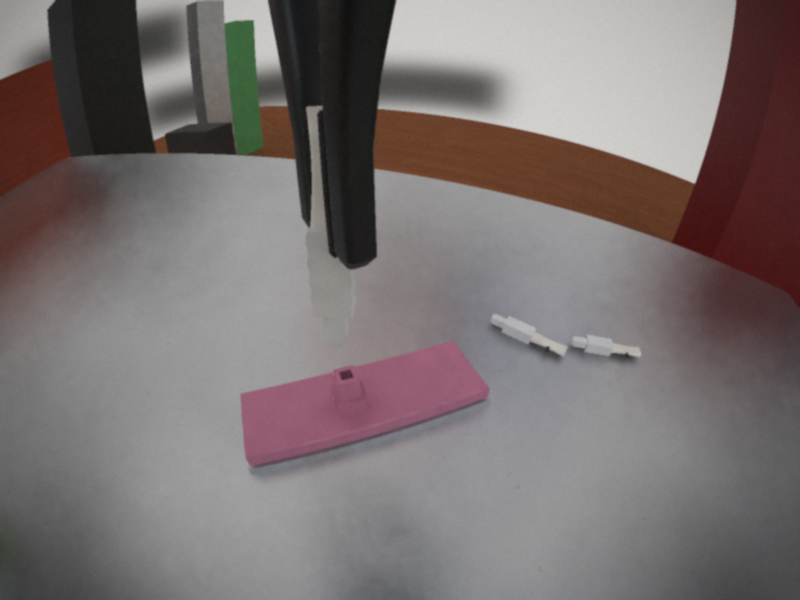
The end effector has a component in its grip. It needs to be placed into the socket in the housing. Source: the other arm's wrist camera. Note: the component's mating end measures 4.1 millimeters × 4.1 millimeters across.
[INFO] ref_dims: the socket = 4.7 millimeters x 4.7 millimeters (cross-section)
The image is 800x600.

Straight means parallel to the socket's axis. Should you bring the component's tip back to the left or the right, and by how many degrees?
The right, 3°
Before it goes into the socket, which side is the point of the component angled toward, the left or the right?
It's angled toward the left.
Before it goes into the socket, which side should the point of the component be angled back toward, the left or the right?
It should be angled back toward the right.
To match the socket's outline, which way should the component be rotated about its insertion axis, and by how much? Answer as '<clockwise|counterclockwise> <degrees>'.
counterclockwise 21
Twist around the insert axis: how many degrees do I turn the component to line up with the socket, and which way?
21°, counterclockwise
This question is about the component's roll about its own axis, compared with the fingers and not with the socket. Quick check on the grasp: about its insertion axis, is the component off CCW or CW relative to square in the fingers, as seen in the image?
CW
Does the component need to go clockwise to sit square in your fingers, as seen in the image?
No
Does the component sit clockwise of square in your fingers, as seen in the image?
Yes
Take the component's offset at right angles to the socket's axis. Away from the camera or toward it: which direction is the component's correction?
Away from the camera.
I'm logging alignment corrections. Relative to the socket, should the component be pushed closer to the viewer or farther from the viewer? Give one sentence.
It should be pushed farther from the viewer.
